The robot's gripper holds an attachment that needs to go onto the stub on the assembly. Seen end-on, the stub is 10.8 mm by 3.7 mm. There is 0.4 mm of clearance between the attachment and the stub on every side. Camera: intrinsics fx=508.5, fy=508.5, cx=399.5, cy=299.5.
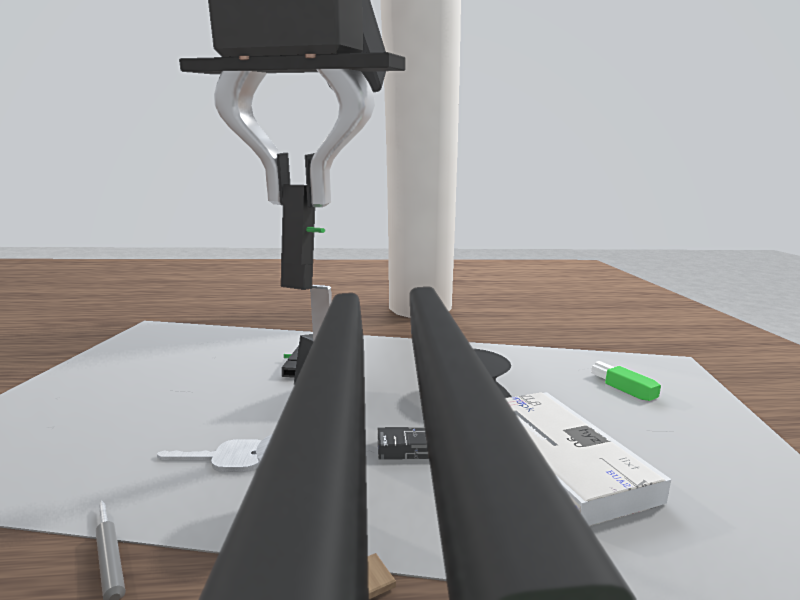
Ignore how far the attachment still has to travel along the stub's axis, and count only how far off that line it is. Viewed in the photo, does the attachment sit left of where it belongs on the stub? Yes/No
Yes
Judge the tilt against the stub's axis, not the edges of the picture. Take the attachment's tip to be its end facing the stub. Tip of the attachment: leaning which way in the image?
Left
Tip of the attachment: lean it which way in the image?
Right
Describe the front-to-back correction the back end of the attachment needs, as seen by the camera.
Leaning toward the camera
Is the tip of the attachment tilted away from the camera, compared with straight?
No
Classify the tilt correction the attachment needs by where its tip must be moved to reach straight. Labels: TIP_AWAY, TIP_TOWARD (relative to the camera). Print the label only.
TIP_AWAY
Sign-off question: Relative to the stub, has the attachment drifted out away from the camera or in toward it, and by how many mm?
In toward the camera, 4 mm
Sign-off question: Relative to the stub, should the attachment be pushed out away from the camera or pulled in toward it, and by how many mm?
Out away from the camera, 4 mm
